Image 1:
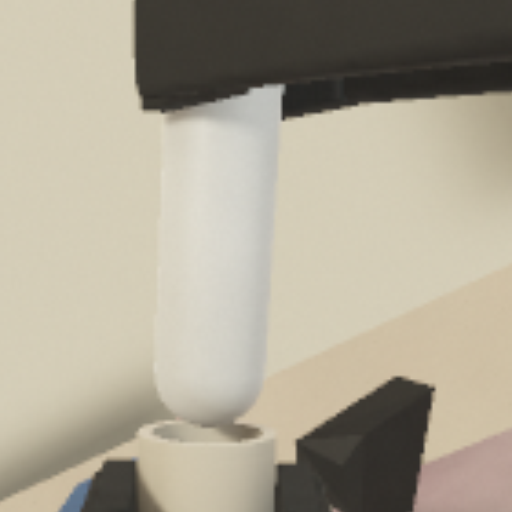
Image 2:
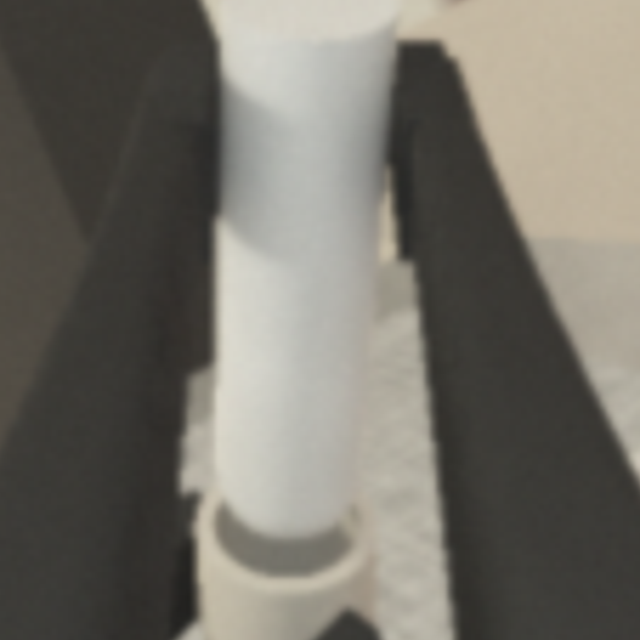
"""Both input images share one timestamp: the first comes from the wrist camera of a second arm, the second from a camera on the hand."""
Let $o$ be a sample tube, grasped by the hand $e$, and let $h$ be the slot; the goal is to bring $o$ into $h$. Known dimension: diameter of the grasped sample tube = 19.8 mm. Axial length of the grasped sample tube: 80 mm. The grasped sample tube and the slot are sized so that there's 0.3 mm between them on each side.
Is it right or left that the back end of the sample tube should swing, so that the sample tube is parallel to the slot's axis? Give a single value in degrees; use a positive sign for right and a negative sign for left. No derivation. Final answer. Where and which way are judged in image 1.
-2
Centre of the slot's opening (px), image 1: (206, 431)
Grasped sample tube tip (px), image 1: (206, 425)
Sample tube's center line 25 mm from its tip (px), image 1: (213, 285)
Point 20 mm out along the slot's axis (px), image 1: (208, 320)
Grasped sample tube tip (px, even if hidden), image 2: (286, 517)
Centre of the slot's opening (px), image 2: (286, 523)
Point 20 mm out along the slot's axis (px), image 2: (284, 412)
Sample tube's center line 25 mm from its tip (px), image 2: (292, 377)
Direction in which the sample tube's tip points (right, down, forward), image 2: [0.00, 0.86, 0.51]
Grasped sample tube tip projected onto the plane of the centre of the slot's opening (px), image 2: (286, 523)
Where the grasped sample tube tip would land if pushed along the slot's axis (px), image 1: (206, 431)
